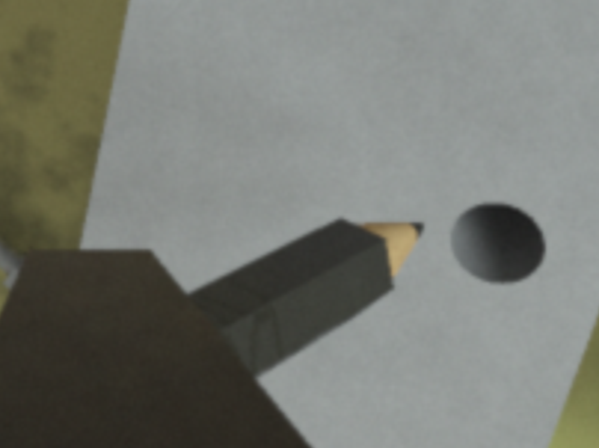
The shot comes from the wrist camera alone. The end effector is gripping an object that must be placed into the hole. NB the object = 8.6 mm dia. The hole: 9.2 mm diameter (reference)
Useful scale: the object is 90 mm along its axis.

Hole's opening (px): (497, 243)
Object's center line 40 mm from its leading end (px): (242, 326)
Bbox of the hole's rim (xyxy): [450, 202, 545, 284]
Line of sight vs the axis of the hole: 30°
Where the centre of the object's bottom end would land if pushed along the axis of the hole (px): (442, 167)
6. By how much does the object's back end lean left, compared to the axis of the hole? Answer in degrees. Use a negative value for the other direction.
13
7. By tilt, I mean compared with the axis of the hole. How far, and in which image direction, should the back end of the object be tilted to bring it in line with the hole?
13° to the right
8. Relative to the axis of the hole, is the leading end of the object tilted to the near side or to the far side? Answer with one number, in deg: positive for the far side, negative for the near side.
13
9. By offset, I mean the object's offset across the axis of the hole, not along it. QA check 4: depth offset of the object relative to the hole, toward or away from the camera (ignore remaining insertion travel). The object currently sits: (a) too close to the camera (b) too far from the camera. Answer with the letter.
a
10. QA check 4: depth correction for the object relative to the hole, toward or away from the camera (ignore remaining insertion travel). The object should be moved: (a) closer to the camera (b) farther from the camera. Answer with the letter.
b
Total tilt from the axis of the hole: 19°
